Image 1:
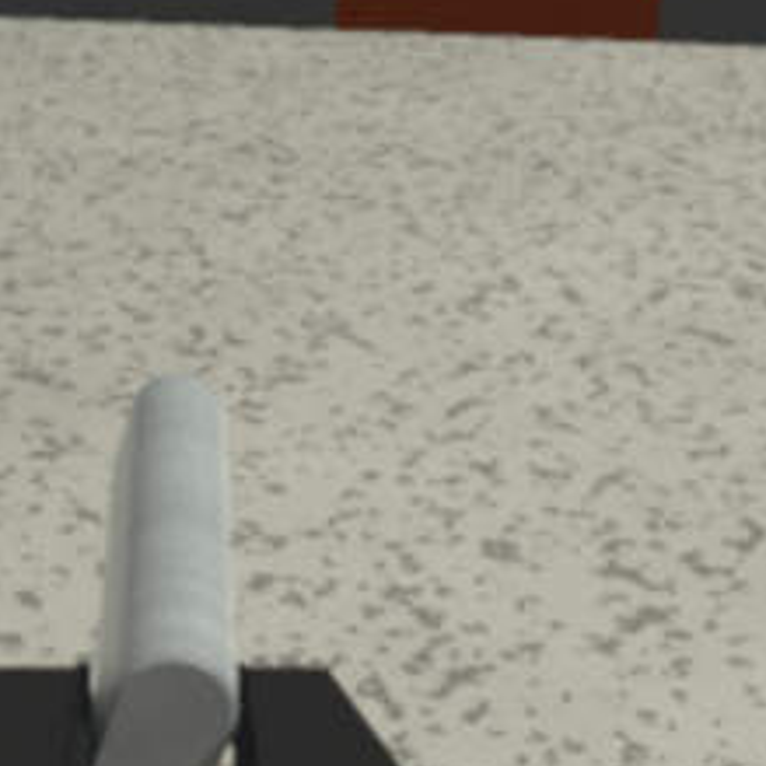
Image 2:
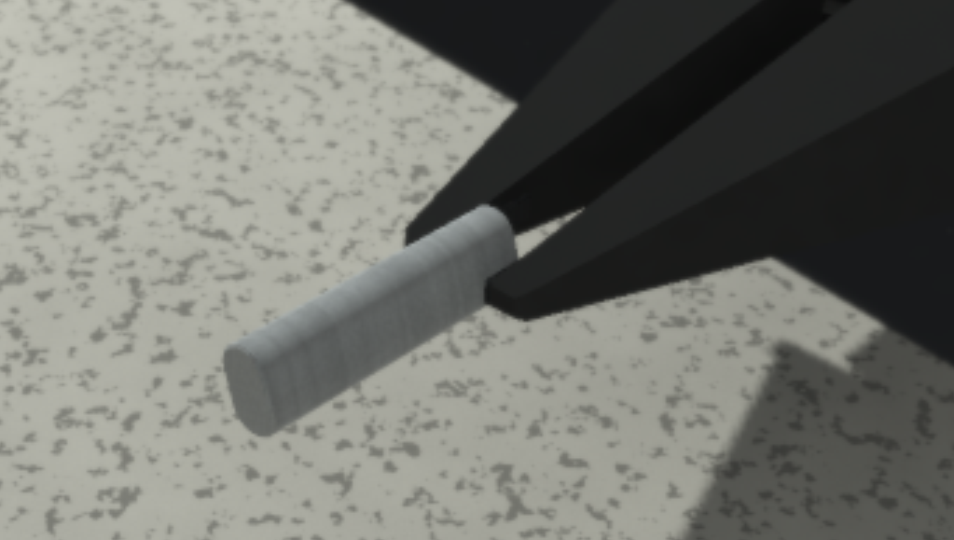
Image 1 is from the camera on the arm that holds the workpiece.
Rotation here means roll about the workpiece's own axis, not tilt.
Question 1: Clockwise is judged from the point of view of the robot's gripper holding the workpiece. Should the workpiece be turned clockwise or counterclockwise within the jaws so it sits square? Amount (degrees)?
18° counterclockwise
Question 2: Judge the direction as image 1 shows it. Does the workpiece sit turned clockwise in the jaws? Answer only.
Yes
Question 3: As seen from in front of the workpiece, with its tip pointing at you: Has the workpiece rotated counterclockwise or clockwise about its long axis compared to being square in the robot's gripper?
Counterclockwise
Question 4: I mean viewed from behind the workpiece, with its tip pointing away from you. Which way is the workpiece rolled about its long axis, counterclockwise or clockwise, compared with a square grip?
Clockwise
